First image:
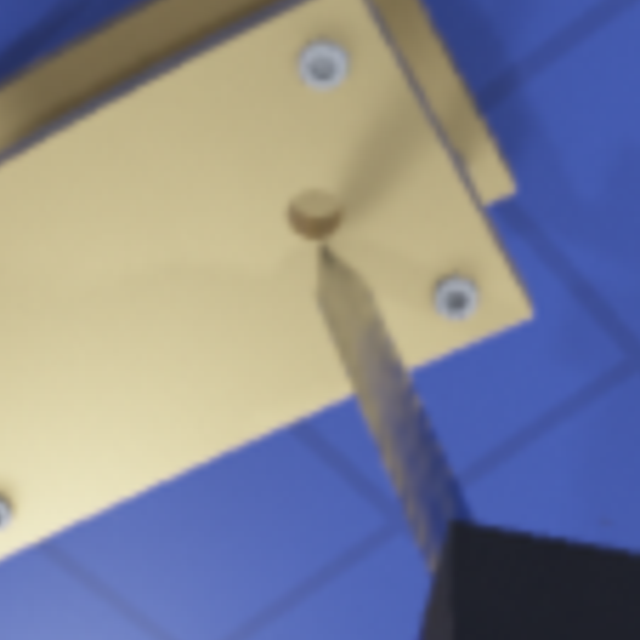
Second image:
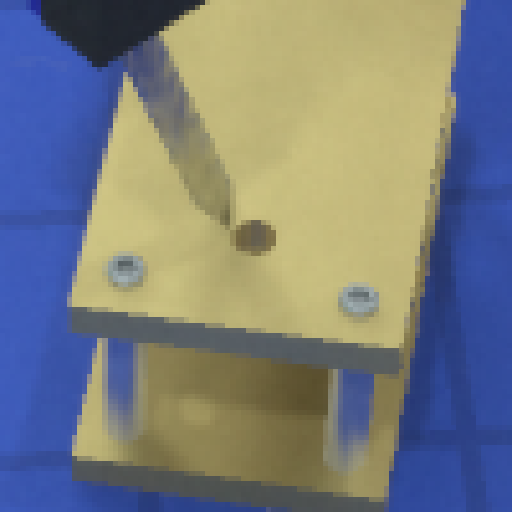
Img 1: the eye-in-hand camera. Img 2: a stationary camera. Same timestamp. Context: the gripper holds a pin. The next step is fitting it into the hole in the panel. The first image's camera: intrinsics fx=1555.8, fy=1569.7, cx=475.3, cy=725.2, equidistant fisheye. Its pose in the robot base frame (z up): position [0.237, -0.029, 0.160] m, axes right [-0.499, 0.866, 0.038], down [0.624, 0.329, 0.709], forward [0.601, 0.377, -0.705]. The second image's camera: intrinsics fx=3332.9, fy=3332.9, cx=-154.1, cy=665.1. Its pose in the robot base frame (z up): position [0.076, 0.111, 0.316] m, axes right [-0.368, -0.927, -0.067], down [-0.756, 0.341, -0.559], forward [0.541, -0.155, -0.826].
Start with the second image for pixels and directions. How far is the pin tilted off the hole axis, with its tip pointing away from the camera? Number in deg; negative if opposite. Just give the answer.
9
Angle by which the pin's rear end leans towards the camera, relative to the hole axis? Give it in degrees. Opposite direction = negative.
9
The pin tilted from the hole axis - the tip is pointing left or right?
right
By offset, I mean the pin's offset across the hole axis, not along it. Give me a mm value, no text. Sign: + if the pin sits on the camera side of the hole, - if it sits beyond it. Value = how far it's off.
-1
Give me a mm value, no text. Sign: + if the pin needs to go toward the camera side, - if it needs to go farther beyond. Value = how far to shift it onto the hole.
1
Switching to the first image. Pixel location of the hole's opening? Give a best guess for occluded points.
(314, 214)
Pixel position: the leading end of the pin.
(321, 246)
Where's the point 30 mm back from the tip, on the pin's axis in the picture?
(416, 465)
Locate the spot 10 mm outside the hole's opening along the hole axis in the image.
(309, 267)
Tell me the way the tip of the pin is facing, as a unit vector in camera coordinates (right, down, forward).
[-0.31, -0.77, 0.55]
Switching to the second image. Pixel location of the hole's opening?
(254, 237)
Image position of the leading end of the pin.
(229, 226)
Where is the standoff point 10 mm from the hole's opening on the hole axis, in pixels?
(257, 176)
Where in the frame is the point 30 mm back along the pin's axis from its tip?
(154, 75)
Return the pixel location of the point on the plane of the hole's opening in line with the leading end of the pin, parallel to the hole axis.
(229, 228)
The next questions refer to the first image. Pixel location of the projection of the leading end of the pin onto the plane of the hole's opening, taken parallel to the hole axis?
(321, 245)
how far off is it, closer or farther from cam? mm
farther, 3 mm
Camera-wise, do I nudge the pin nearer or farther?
nearer
